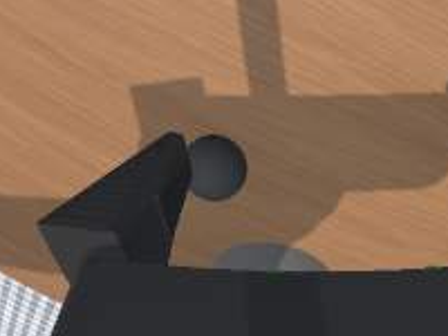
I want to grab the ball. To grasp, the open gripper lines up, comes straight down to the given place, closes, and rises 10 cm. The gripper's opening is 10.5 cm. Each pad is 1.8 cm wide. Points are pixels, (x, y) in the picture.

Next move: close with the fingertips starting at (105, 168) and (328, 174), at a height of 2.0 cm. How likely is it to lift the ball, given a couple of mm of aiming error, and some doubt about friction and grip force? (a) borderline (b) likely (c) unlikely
a
